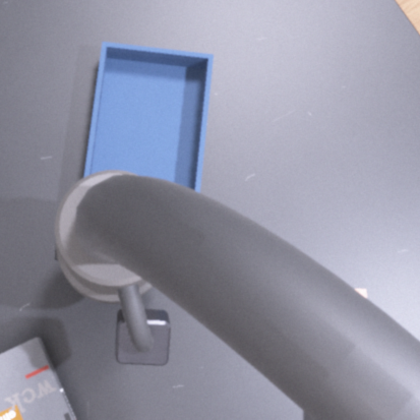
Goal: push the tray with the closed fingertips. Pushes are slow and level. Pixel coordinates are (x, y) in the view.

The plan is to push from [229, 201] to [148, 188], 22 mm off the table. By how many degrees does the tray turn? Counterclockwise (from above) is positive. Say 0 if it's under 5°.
-23
